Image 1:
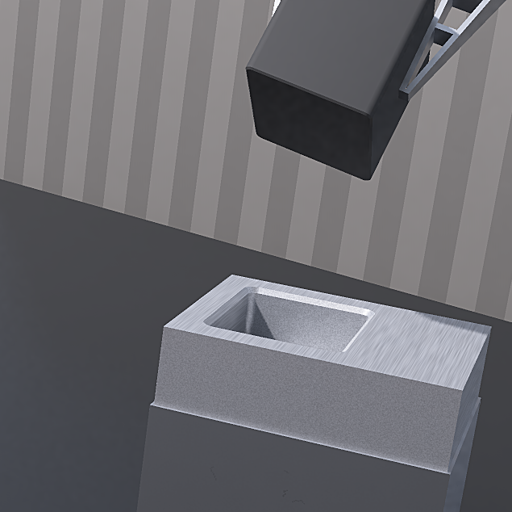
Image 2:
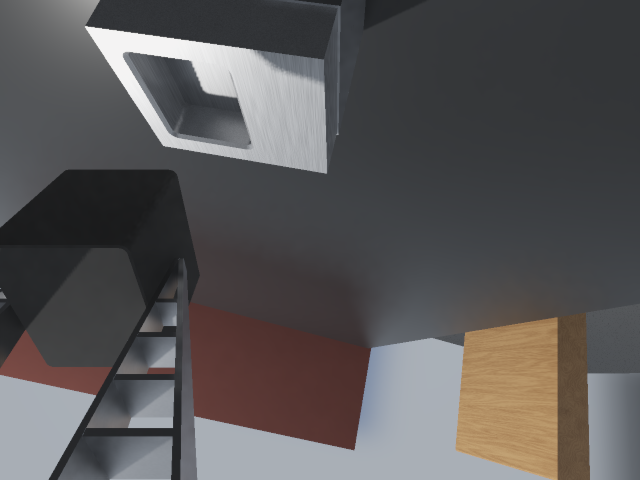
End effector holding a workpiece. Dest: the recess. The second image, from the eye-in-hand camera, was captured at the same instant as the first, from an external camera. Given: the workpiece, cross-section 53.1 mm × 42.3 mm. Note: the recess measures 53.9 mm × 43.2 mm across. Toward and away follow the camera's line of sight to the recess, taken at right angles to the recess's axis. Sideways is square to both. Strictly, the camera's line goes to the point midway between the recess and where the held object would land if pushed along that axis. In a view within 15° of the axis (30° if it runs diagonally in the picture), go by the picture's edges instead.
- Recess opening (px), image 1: [292, 317]
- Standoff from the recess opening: 63.0 mm
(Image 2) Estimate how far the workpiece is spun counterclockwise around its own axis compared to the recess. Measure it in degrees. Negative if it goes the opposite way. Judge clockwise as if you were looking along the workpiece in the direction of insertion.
1.7
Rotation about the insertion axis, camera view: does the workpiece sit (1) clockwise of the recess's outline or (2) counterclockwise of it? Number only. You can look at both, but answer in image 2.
2
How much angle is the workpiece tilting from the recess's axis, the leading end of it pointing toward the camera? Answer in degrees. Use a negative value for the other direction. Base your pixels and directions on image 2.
-34.1
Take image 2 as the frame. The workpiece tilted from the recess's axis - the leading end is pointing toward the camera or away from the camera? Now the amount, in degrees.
Away, 34.1°
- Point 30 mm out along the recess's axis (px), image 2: [173, 161]
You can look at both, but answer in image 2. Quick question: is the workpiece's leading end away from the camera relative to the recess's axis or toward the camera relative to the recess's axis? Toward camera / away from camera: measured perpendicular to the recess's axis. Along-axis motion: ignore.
Away
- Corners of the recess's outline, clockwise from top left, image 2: [124, 54], [225, 68], [251, 148], [172, 135]
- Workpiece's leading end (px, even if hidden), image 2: [137, 228]
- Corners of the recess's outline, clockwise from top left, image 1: [206, 323], [250, 287], [371, 311], [338, 351]
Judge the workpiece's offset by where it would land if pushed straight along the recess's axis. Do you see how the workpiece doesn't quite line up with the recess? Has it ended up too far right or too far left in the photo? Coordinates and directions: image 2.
It's ended up too far left.
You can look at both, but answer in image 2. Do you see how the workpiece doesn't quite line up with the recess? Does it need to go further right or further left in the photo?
It needs to go further right.
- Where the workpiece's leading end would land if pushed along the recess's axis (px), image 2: [188, 106]
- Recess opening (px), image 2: [195, 106]
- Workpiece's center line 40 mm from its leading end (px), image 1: [362, 23]
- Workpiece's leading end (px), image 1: [309, 127]
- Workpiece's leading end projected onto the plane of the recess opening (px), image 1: [281, 315]
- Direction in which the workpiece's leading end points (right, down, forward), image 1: [-0.45, 0.87, -0.20]
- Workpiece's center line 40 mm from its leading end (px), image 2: [93, 297]
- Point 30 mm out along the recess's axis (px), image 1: [305, 229]
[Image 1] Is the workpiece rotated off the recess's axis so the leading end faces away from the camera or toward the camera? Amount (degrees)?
Toward, 30.4°
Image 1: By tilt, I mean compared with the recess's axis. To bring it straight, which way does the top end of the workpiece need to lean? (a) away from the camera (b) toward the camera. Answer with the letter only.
b
